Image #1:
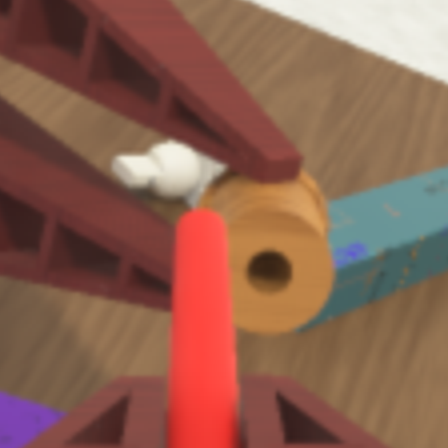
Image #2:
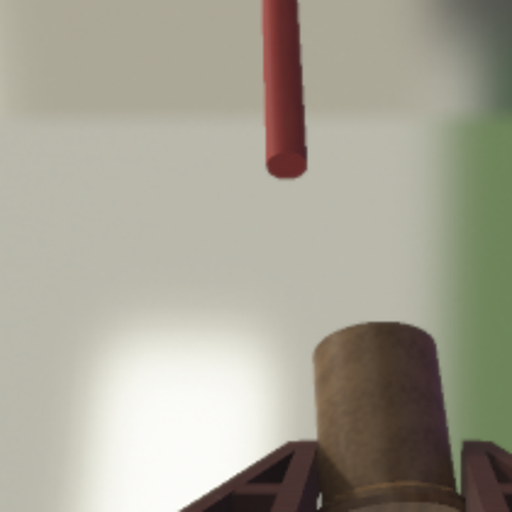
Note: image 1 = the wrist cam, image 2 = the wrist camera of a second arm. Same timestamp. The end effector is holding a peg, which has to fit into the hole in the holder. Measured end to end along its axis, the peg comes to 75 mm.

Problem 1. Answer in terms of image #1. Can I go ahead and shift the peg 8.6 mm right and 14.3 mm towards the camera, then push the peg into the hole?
No. That move goes the wrong way. Shift the peg 8.6 mm right and 14.3 mm away from the camera. Then slide it straight in.
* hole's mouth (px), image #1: (269, 272)
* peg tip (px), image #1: (200, 233)
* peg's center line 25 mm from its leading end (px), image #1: (201, 298)
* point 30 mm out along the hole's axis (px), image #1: (280, 346)
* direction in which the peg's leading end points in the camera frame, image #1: [-0.02, -0.23, 0.97]
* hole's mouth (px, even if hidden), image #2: (374, 354)
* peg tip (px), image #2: (287, 166)
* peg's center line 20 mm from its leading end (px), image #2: (283, 74)
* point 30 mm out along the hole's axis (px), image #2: (359, 198)
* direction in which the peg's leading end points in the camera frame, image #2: [0.09, 0.83, -0.55]
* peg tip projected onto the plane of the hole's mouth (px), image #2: (293, 315)
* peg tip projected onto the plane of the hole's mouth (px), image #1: (200, 180)
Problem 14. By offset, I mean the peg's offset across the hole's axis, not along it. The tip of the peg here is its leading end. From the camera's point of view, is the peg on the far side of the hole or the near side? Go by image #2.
The near side
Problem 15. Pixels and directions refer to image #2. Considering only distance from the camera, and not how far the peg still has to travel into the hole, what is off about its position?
It is too close to the camera
